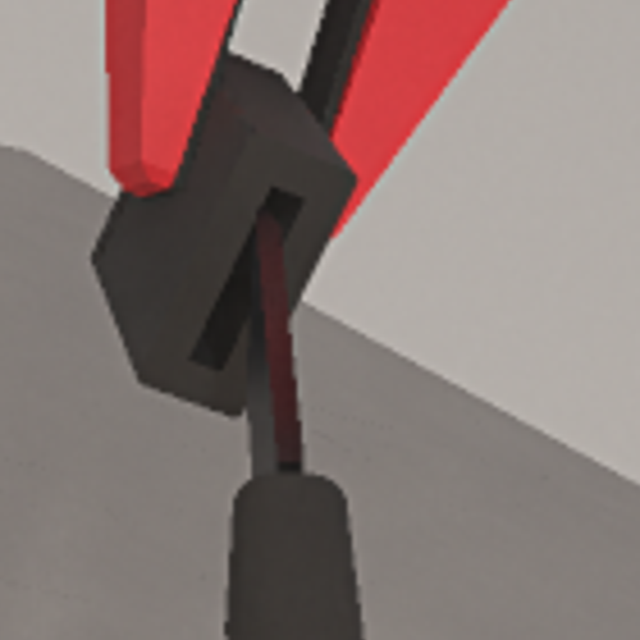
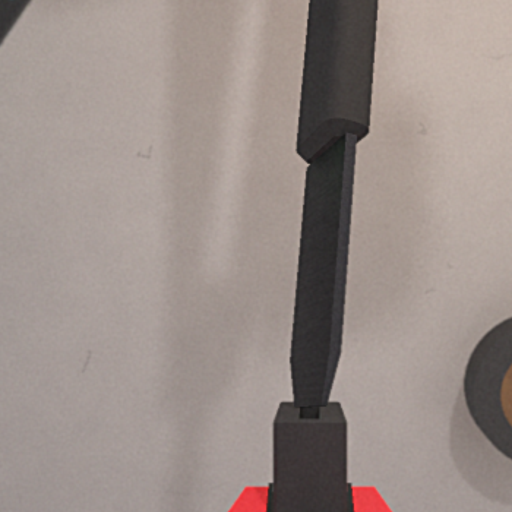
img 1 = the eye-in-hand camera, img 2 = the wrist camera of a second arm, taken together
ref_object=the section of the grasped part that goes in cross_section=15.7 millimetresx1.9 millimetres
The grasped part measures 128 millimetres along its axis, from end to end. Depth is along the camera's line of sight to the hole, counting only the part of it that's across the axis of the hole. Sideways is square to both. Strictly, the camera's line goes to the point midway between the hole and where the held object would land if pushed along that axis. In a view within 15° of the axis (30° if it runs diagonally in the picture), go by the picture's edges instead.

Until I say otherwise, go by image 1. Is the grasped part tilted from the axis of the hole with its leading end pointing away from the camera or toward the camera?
toward
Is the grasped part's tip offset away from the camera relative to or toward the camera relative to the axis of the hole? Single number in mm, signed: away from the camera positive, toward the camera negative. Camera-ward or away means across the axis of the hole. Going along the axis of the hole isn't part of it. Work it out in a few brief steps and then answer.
Image 1: leading end at [258, 264], hole at [246, 280]
Image 2: leading end at [309, 406], hole at [310, 411]
Let g be the gap along the axis, d the offset away from image 1's camera, and s the offset to the right in image 1
s ≈ 1.6 mm
In image 1 it looks -0.7 mm out along the axis: 0.4 g + 0.92 d - 0.01 s = -0.7
In image 2 it looks 0.7 mm out along the axis: 0.99 g + 0.08 d - 0.11 s = 0.7
Solving: g = 1.0 mm, d = -1.2 mm
=> -1.2
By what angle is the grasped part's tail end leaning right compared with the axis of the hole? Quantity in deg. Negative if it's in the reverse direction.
-11
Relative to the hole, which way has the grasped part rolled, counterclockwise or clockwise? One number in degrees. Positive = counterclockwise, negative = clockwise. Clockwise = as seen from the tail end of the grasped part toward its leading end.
+24
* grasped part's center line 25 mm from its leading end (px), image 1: [271, 419]
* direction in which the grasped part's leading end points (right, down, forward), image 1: [0.00, -0.63, 0.78]
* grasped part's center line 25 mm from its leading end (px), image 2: [322, 254]
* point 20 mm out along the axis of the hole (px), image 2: [310, 286]
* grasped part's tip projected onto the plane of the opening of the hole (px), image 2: [309, 412]
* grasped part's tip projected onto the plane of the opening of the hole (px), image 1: [256, 260]
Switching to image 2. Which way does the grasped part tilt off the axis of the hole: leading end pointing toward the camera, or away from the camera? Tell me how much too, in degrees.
toward, 11 degrees
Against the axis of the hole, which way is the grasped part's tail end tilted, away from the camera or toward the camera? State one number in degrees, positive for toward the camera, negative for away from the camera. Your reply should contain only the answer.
-11
